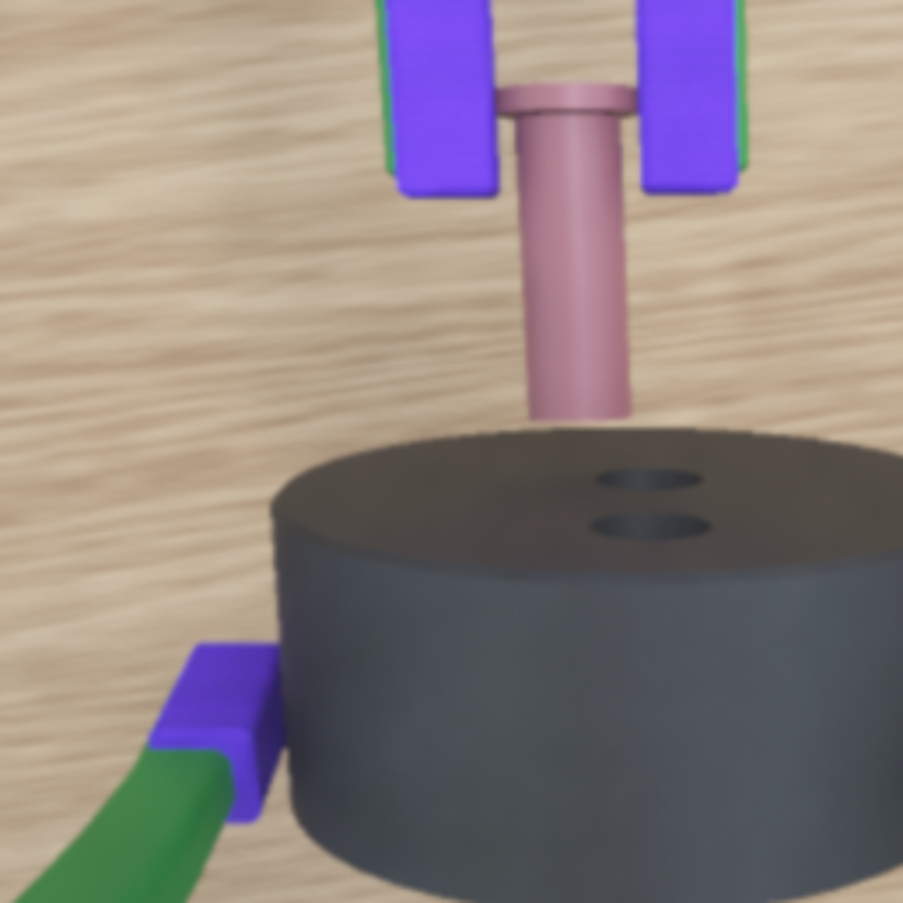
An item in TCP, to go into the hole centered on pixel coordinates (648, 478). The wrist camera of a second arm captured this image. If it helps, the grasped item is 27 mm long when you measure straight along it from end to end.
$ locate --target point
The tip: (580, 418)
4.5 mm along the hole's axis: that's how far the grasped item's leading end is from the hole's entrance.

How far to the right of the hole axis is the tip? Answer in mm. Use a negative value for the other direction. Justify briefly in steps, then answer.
Tip at (580, 418), hole at (648, 478)
Gap along the axis ≈ 4.5 mm
Pushed straight in, it lands at (580, 470)
Its miss has a component of 67.6 px to the left
Scale that way ≈ 11.77 px/mm
Offset = 67.6 / 11.77 = 5.7 mm
Answer: -5.7

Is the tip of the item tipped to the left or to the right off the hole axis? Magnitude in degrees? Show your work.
Tip at (580, 418)
20 mm back along its center line: (569, 175)
If it were straight, that would be at (576, 175)
The difference has a component of 7.4 px to the left
At about 12.2 px/mm, that's 7.4 / 12.2 = 0.6 mm
Its rear end leans asin(0.6 / 20) = 2° that way, so its tip points to the right
Answer: Right, 2 degrees

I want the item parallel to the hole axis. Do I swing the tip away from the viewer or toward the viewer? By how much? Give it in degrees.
Away, 6 degrees
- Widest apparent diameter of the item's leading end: 103 px
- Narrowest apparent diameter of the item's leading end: 7 px
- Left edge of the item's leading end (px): (528, 419)
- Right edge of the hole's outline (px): (703, 479)
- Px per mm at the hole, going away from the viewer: 2.4
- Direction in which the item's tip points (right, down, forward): [0.02, 0.98, 0.21]
